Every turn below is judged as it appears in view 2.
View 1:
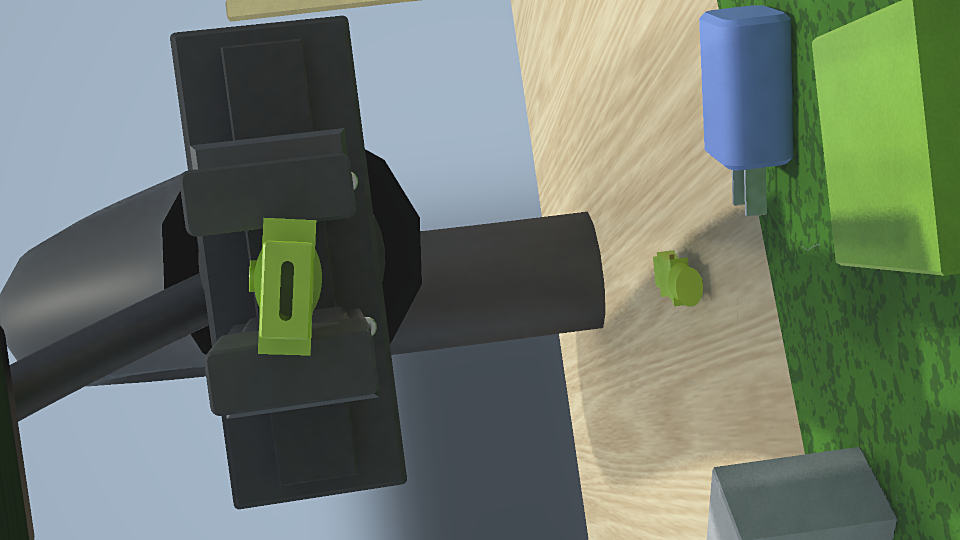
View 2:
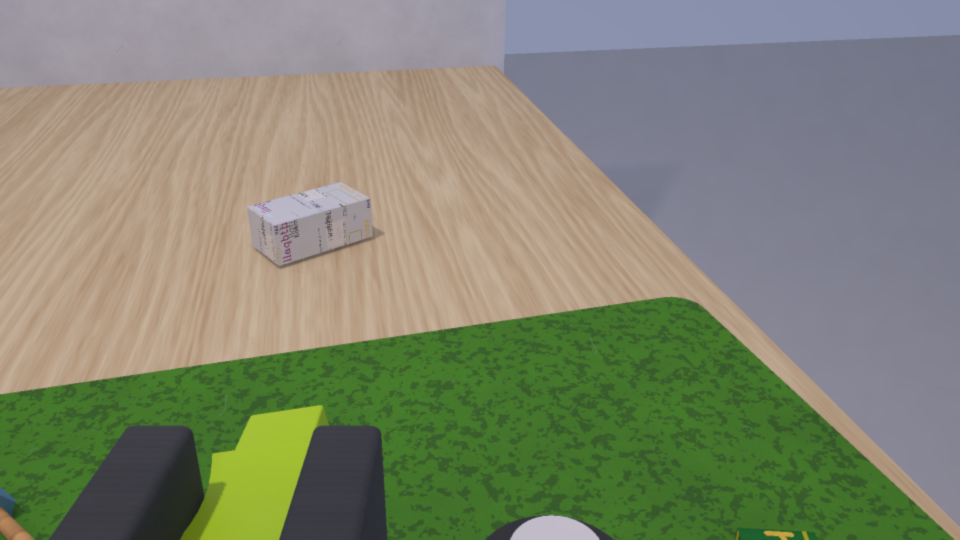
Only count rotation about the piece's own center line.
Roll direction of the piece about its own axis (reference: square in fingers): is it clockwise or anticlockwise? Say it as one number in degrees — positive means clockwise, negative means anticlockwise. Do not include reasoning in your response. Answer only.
-10
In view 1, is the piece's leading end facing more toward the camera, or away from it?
toward
